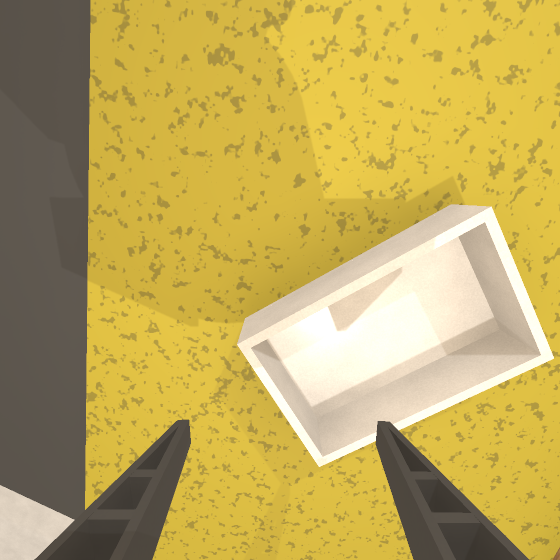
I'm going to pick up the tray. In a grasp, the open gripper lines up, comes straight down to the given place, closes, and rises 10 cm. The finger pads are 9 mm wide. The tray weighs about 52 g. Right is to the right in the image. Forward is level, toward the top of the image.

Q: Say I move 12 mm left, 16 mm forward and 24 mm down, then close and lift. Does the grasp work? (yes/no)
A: no

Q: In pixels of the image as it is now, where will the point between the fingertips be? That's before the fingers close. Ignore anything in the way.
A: (251, 353)
